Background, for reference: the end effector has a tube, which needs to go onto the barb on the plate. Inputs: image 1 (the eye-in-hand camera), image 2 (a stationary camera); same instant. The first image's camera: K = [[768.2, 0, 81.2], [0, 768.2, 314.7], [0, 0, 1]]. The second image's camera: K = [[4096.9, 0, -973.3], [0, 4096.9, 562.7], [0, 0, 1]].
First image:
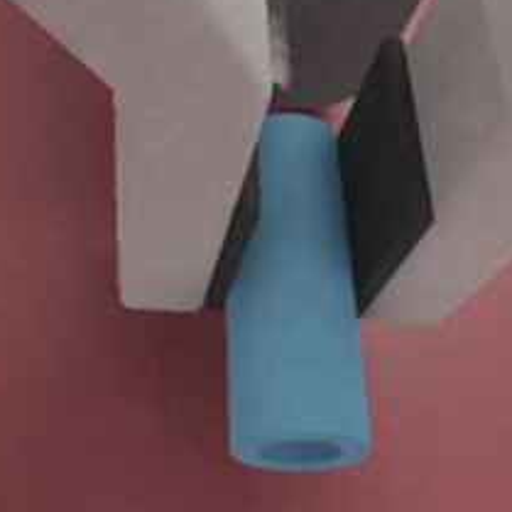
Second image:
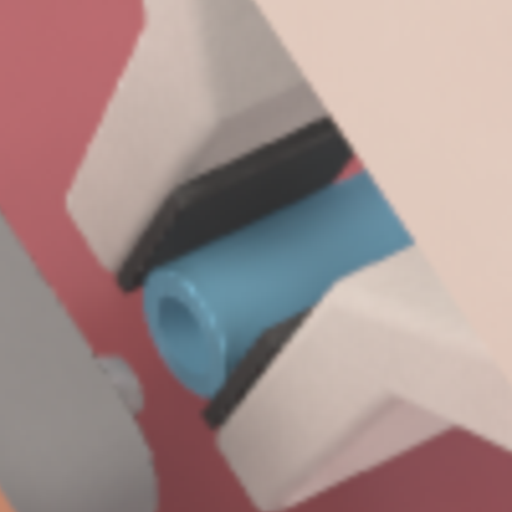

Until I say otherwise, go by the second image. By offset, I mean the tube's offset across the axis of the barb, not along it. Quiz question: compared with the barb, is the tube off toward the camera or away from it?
Away from it
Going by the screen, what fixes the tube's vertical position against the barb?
Bring it lower
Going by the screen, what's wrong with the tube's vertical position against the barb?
It's high
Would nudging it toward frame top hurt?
Yes
